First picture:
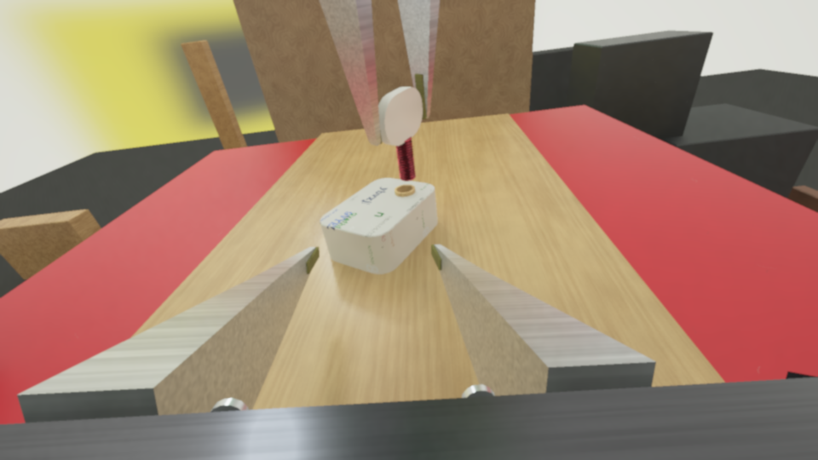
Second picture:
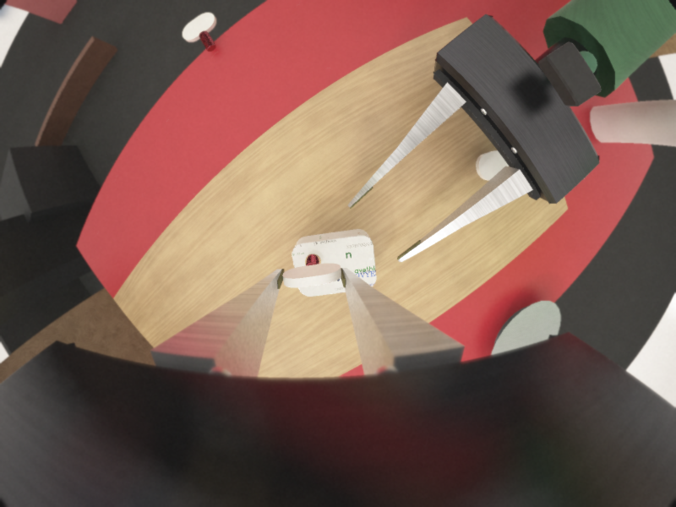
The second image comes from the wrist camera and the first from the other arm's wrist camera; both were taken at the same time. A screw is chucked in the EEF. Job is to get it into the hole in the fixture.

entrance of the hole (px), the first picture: [404, 188]
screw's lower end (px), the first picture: [407, 177]
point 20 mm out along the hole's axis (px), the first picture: [400, 158]
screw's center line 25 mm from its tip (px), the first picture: [403, 138]
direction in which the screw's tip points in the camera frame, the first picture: [0.10, 0.80, 0.59]
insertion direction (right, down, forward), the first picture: [0.12, 0.85, 0.52]
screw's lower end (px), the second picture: [312, 260]
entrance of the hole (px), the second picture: [312, 262]
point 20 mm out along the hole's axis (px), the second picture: [310, 270]
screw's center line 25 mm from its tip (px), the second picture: [312, 269]
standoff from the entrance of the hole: 9 mm
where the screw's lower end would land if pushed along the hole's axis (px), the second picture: [313, 256]
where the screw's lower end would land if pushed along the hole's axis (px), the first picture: [409, 190]
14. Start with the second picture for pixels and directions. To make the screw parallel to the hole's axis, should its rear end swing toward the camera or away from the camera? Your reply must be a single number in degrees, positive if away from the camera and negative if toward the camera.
+4.8
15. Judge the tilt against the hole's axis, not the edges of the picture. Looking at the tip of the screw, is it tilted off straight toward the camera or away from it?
Away
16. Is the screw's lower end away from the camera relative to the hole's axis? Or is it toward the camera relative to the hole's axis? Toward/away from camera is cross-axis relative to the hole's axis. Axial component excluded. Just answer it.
toward
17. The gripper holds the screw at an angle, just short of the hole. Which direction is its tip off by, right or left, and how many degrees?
Left, 2.5 degrees
